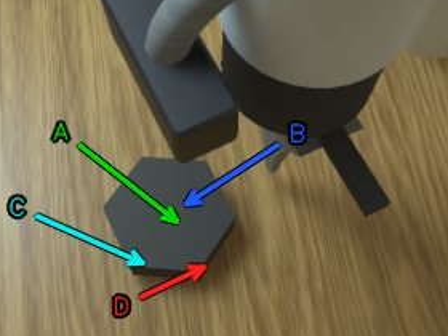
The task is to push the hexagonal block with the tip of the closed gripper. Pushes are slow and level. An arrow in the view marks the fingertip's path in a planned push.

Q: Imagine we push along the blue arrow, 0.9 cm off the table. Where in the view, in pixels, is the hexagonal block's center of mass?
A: (169, 217)

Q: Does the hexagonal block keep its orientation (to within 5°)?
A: Yes
